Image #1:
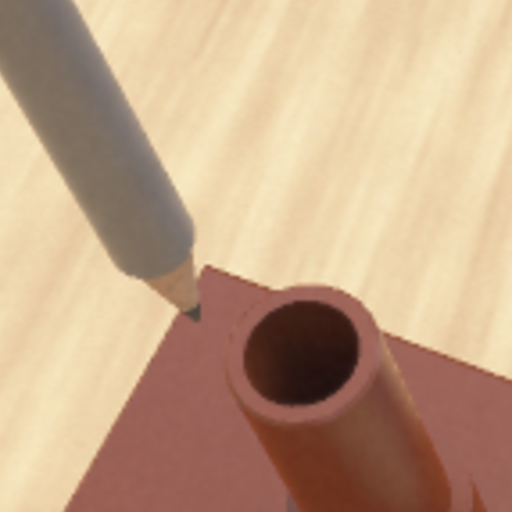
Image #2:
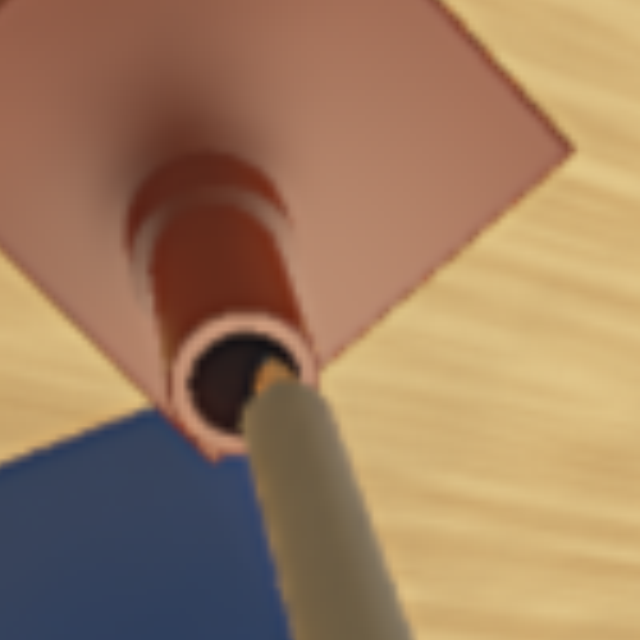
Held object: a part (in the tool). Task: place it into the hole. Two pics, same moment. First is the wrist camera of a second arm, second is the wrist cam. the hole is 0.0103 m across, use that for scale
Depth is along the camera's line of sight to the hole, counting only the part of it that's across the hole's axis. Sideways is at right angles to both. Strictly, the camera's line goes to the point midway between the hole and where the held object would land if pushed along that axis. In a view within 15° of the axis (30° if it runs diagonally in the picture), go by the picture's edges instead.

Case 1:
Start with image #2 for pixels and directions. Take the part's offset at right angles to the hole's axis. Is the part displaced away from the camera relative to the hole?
No
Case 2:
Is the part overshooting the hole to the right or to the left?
right
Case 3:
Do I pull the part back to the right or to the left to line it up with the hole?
left
